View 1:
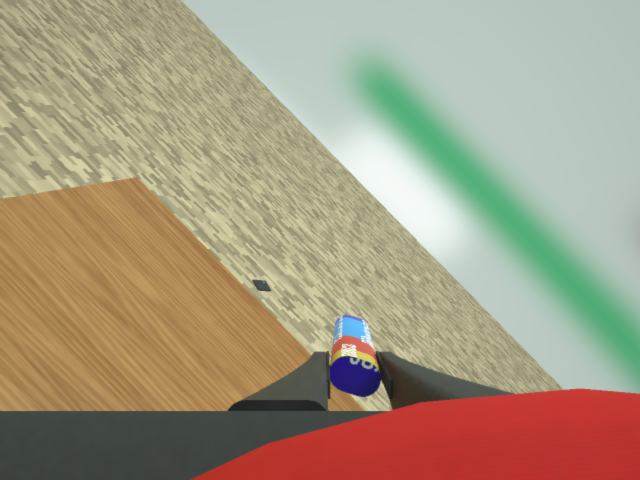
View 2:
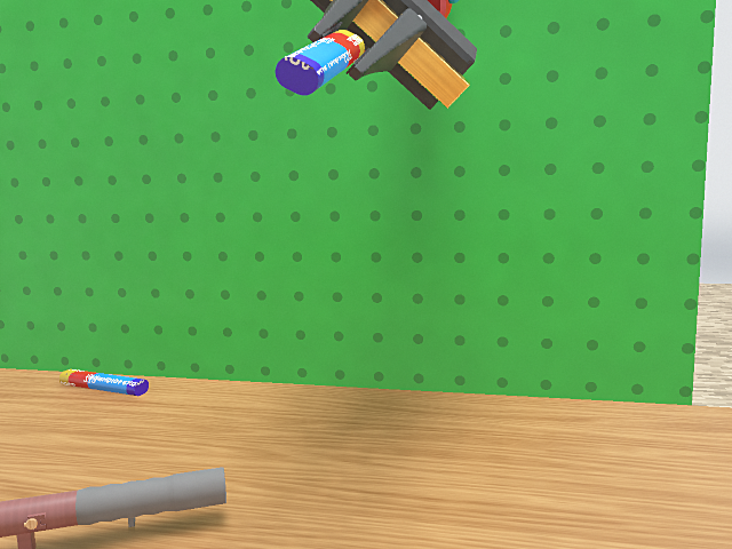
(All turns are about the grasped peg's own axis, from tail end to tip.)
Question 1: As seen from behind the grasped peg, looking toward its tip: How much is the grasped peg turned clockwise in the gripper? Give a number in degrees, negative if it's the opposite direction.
+17
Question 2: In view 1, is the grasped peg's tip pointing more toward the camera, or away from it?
Away
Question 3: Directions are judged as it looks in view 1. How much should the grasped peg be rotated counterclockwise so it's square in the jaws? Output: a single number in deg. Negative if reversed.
+17
